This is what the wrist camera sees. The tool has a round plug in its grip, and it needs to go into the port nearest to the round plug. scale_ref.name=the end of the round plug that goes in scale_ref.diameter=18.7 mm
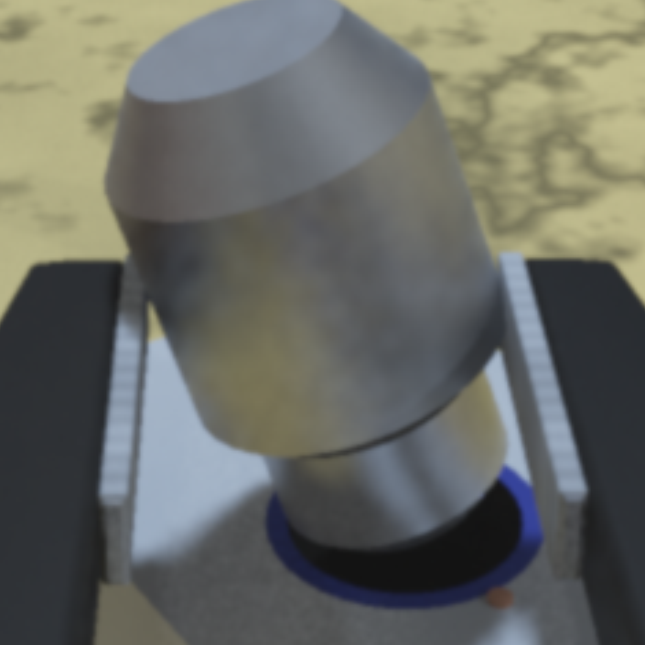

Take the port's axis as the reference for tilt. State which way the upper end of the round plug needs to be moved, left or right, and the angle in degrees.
Right, 17 degrees
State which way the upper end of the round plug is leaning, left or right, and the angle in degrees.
Left, 17 degrees
